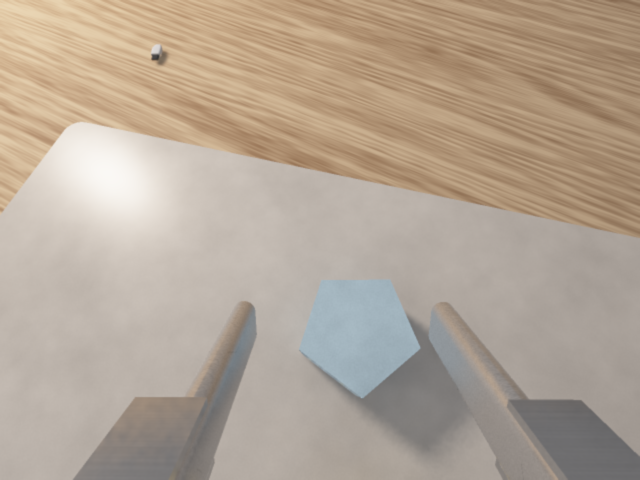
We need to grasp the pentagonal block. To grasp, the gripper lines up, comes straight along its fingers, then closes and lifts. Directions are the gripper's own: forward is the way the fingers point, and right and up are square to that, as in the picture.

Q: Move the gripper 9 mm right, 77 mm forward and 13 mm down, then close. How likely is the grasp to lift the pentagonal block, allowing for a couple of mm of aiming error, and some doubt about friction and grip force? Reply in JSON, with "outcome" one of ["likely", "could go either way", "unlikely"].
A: {"outcome": "likely"}

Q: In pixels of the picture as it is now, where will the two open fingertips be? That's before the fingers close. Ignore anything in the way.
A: [291, 281] and [404, 281]

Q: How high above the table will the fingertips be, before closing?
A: 35 mm

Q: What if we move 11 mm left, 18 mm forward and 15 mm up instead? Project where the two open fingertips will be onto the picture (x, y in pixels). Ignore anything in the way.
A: [241, 276] and [399, 277]

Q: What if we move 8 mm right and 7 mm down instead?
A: [273, 332] and [443, 333]

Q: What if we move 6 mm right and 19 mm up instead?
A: [267, 284] and [445, 285]

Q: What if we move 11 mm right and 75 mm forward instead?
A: [293, 266] and [409, 266]

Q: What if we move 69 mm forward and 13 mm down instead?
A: [277, 285] and [395, 286]

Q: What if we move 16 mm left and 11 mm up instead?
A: [222, 300] and [397, 301]

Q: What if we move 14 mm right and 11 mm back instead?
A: [283, 333] and [467, 334]
